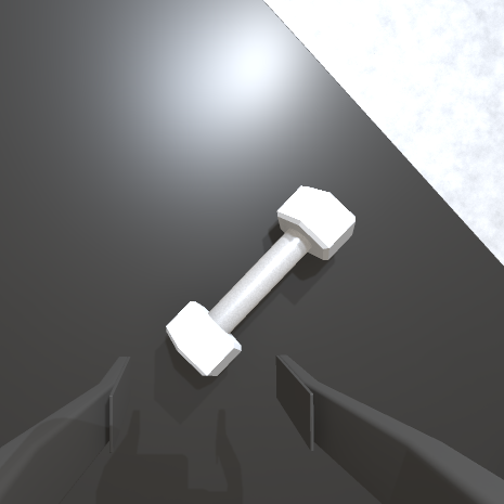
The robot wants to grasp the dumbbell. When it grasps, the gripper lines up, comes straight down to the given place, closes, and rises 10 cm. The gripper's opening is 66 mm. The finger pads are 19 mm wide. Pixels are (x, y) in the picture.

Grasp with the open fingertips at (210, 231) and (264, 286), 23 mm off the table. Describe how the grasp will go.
A finger hits the dumbbell on the way in.
